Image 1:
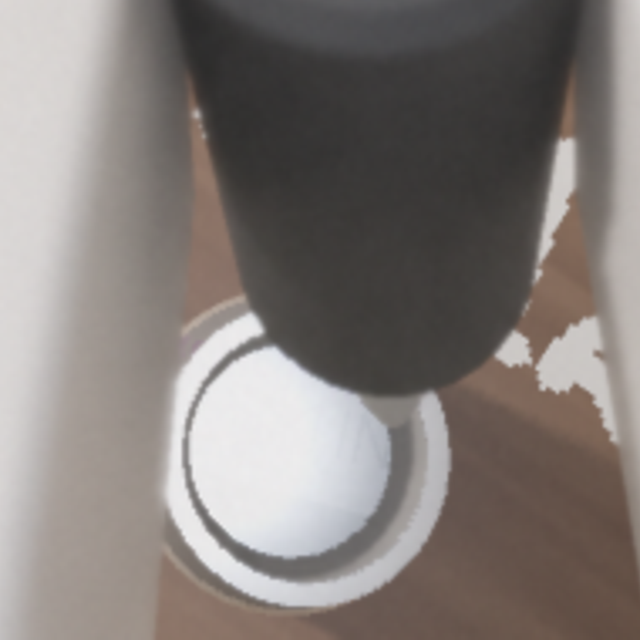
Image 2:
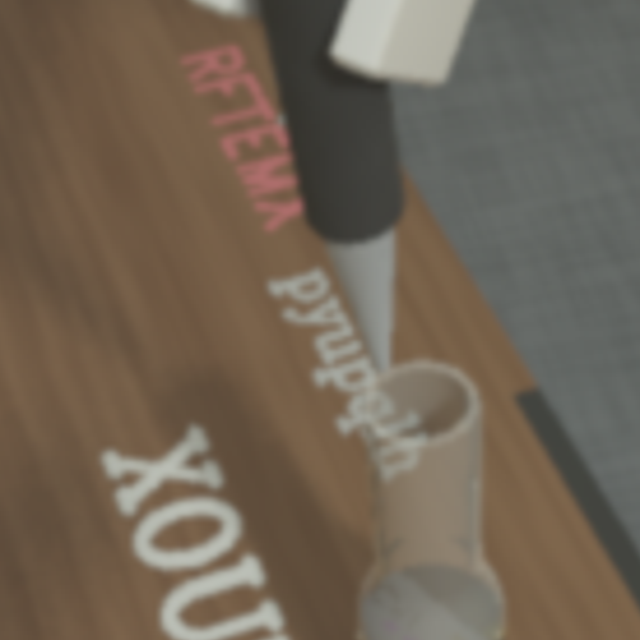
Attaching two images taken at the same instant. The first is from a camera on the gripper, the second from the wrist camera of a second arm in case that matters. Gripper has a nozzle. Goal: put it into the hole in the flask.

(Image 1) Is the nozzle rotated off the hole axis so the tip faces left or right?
right
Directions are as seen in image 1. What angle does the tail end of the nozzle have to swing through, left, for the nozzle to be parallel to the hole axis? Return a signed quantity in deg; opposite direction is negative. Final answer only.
-3.7
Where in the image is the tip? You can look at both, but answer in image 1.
(391,408)
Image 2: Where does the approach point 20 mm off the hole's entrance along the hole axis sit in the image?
(415,307)
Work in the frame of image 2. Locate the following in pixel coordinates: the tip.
(381,366)
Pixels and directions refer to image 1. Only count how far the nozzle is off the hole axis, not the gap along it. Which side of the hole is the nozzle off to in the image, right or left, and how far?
Right, 5.0 mm
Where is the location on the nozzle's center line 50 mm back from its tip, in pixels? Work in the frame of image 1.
(383,173)
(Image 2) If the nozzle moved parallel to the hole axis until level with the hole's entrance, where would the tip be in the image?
(384,400)
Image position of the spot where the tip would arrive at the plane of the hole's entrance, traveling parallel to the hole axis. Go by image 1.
(384,410)
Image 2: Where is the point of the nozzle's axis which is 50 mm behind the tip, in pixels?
(343,145)
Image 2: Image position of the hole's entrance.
(420,402)
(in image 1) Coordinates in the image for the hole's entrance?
(304,452)
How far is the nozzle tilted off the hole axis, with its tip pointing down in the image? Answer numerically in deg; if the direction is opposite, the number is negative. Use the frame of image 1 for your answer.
10.3
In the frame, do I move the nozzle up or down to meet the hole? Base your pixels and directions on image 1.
down
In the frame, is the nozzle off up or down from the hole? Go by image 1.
up
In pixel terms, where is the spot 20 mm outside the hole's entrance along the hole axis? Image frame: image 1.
(315,454)
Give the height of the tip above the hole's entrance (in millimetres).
7.5 mm
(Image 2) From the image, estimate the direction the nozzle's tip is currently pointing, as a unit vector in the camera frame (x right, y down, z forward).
[0.08, 0.51, 0.86]
